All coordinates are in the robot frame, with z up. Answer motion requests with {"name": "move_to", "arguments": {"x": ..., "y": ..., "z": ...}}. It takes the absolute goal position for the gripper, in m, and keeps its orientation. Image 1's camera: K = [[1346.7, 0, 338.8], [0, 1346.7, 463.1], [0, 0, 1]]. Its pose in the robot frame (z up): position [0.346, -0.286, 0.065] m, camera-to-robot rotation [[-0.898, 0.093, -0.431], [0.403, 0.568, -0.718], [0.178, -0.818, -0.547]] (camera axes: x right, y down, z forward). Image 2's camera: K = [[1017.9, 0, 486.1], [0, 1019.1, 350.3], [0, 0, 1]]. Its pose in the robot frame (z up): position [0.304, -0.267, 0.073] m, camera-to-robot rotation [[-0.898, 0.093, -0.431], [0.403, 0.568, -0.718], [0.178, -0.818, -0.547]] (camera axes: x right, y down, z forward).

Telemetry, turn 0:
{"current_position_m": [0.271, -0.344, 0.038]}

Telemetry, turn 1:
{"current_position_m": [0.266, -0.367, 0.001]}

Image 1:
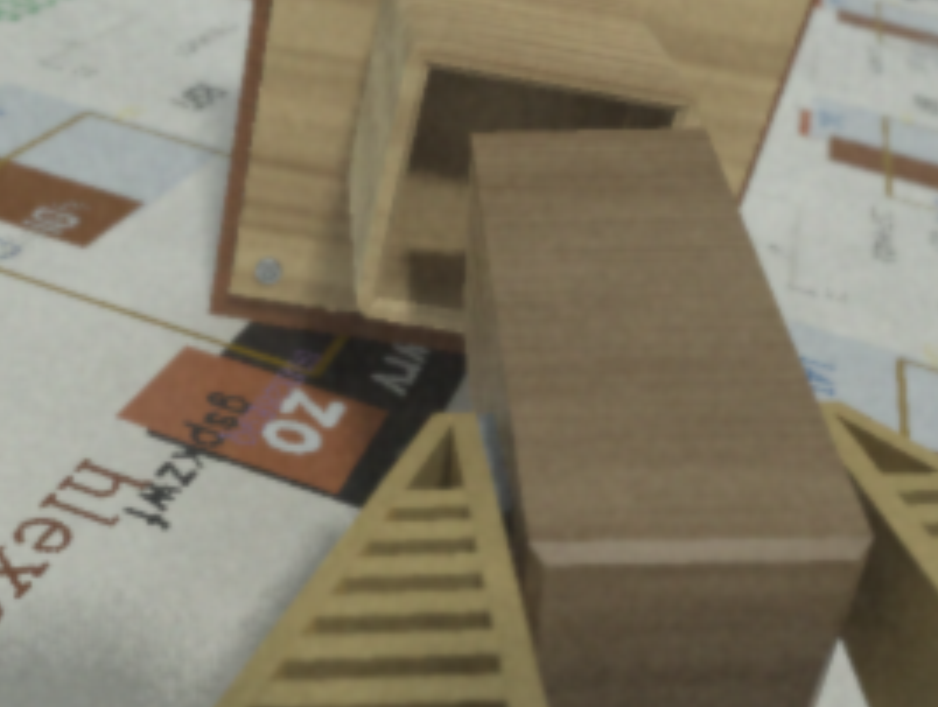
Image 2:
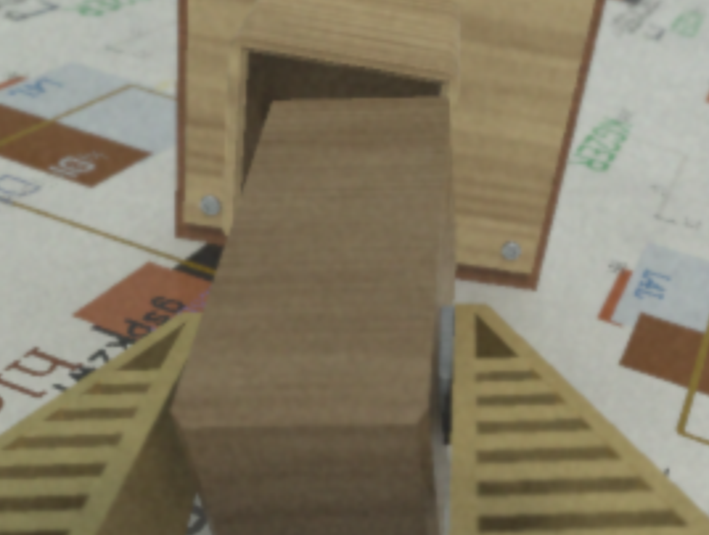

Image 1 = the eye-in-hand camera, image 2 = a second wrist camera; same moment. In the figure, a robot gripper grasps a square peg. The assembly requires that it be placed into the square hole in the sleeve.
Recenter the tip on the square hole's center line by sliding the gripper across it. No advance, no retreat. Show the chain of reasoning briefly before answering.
Now at [0.266, -0.367, 0.001]
Move by [0.005, -0.002, -0.001]
x: 0.266 + 0.005 = 0.271
y: -0.367 - 0.002 = -0.369
z: 0.001 - 0.001 = 0.000
Final answer: {"name": "move_to", "arguments": {"x": 0.271, "y": -0.369, "z": 0.000}}

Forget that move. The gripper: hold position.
{"name": "move_to", "arguments": {"x": 0.266, "y": -0.367, "z": 0.001}}
